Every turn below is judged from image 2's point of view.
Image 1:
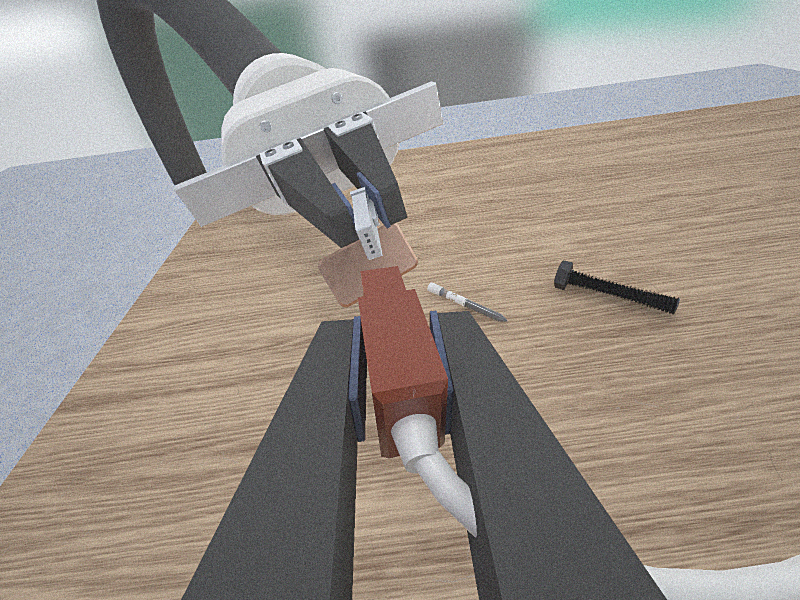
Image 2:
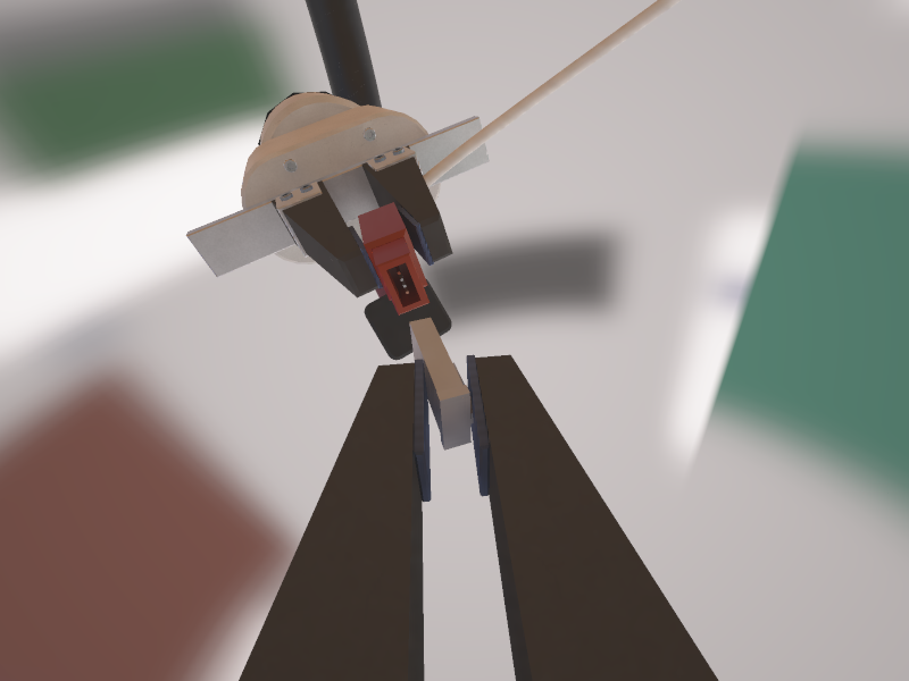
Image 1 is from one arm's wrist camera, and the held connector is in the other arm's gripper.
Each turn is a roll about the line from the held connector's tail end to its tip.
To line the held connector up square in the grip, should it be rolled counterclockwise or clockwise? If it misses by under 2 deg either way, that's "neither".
neither
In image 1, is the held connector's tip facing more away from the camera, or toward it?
toward
